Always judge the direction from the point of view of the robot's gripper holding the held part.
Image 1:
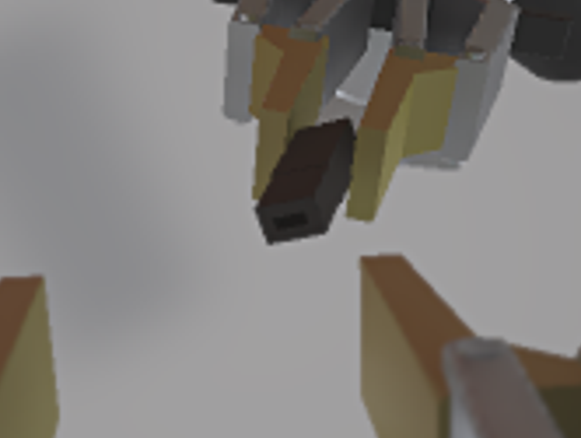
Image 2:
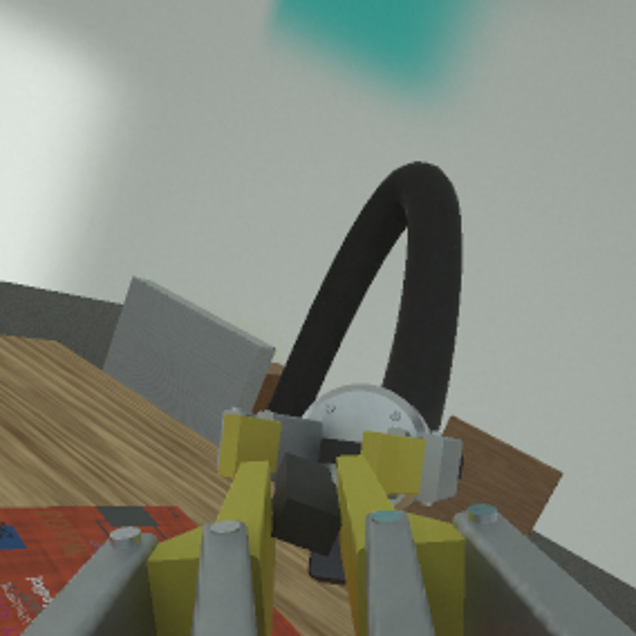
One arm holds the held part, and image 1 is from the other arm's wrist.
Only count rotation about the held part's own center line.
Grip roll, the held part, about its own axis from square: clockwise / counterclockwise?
Clockwise
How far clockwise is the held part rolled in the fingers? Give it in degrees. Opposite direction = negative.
25
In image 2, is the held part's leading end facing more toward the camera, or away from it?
Away
